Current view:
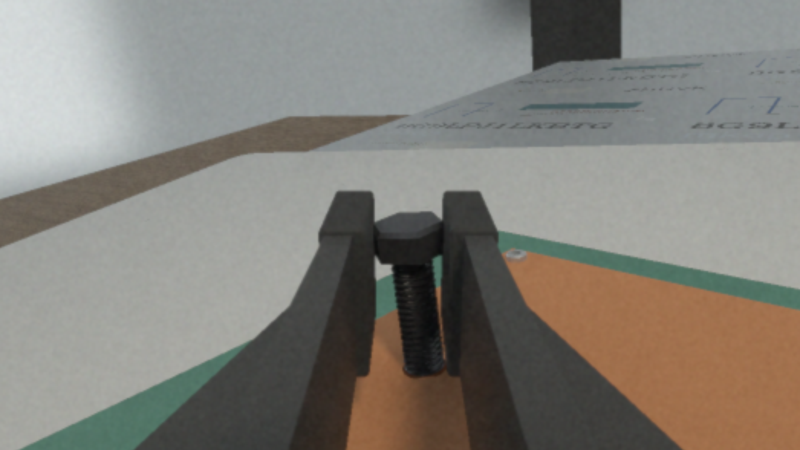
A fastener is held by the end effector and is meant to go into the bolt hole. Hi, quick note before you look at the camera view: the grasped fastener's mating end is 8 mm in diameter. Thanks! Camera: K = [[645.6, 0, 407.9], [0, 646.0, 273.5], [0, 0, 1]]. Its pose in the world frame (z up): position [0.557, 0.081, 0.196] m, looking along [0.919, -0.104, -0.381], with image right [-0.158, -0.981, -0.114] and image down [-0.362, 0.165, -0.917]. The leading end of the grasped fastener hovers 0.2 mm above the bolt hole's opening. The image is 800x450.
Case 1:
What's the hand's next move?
It's lined up and straight, so push it straight in.
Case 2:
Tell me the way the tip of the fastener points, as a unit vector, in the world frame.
[0.01, 0.00, -1.00]
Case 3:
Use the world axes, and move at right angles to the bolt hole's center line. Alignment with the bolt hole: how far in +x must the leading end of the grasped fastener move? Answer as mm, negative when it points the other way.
0.1
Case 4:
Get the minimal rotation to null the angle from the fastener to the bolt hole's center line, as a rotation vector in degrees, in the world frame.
[0, 0, 0]
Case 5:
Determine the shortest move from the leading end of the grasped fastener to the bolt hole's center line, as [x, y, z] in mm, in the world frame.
[0.1, 0.0, 0.0]
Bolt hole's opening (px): (424, 367)
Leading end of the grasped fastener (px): (424, 366)
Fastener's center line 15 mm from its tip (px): (416, 296)
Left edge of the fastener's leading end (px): (405, 368)
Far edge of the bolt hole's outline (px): (423, 355)
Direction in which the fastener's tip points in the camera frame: [0.12, 0.91, 0.39]
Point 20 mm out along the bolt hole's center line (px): (413, 272)
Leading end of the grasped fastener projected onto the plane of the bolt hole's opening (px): (424, 367)
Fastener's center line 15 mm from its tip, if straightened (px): (416, 296)
